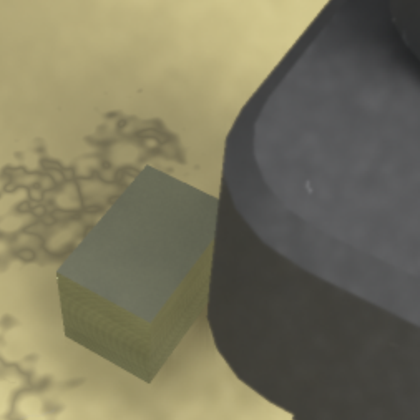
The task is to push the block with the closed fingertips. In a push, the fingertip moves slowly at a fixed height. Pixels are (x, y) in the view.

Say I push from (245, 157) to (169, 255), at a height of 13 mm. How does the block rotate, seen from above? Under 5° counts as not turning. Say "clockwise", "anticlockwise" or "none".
none
